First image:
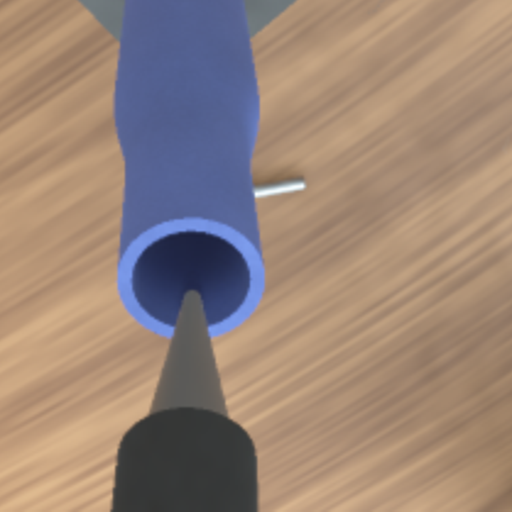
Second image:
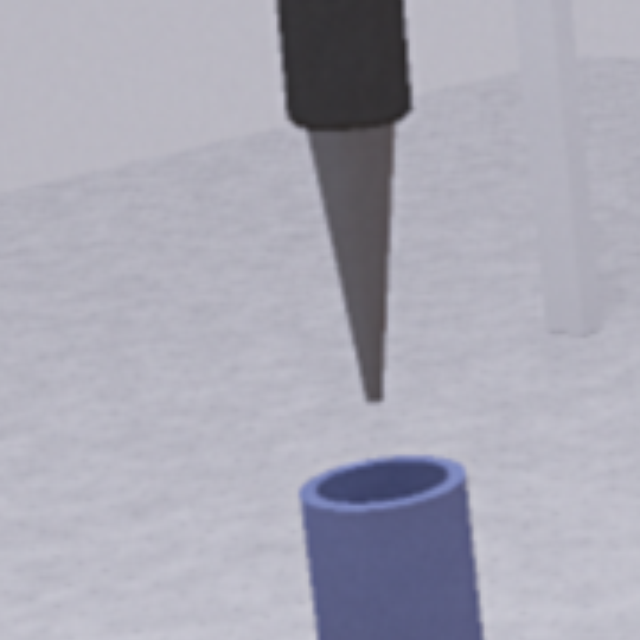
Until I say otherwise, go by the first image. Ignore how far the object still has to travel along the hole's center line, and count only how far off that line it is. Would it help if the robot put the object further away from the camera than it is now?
Yes
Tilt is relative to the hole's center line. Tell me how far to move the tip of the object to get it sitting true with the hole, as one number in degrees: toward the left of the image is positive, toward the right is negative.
1.7°
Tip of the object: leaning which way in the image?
Right
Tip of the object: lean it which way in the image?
Left
